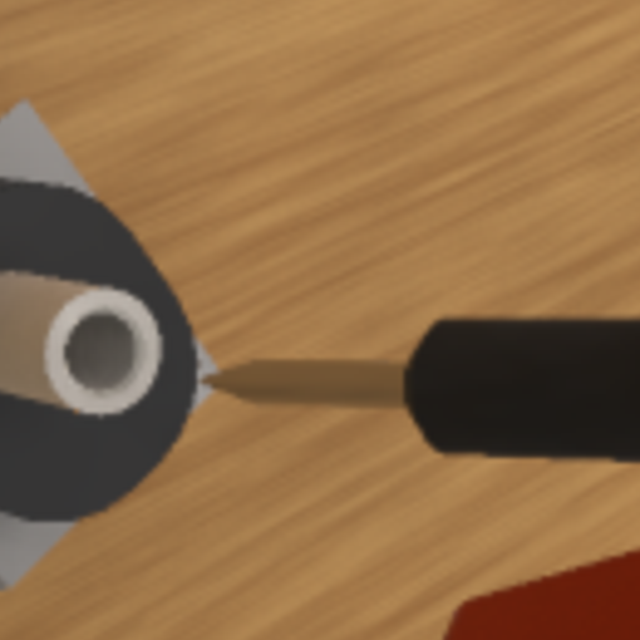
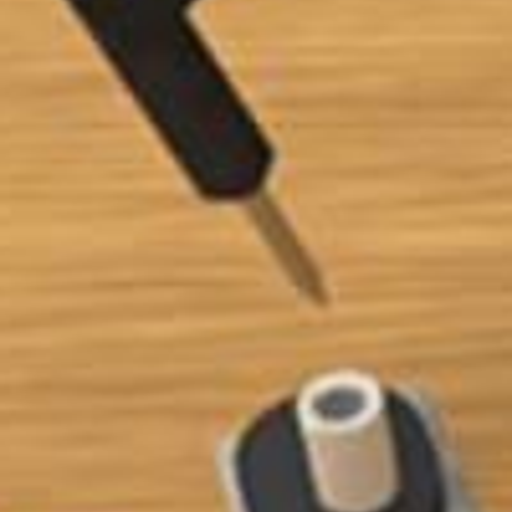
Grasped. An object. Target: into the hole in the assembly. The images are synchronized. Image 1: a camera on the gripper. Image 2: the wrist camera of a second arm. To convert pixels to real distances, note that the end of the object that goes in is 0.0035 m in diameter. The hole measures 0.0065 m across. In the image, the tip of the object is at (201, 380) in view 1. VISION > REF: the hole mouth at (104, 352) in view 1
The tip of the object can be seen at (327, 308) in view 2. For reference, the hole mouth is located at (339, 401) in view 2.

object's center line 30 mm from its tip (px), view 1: (547, 388)
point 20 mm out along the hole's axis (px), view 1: (248, 383)
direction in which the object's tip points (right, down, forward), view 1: [-0.92, -0.04, 0.40]
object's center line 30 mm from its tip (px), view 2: (200, 117)
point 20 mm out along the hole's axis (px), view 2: (312, 279)
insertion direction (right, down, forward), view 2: [0.11, 0.70, 0.70]
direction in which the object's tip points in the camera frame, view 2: [0.42, 0.66, 0.62]
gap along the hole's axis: 15 mm
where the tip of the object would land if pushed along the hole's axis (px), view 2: (347, 401)
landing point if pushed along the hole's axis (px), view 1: (94, 356)
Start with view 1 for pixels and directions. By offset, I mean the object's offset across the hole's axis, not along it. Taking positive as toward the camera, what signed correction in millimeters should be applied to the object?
-1 mm
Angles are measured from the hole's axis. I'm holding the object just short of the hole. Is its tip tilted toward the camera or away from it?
Toward the camera.
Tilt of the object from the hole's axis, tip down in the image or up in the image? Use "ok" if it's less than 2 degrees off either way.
down
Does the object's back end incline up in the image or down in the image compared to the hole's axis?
up
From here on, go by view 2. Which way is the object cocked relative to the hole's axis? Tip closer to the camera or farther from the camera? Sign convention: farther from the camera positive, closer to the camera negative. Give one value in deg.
-5
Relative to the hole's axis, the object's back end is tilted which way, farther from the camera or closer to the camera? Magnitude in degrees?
farther, 5 degrees
